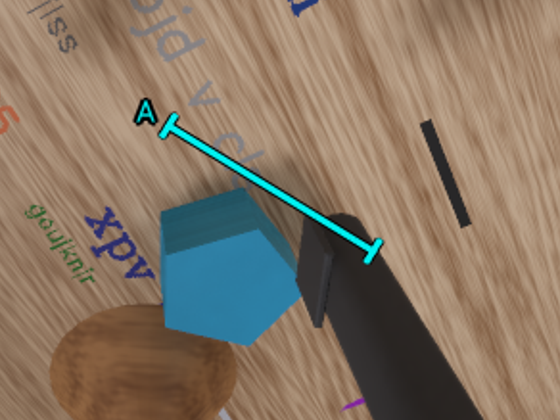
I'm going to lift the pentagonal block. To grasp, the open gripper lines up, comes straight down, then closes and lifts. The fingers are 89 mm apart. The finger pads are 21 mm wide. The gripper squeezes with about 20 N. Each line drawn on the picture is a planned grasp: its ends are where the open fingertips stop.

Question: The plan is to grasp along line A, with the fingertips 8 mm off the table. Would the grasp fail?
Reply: Yes.
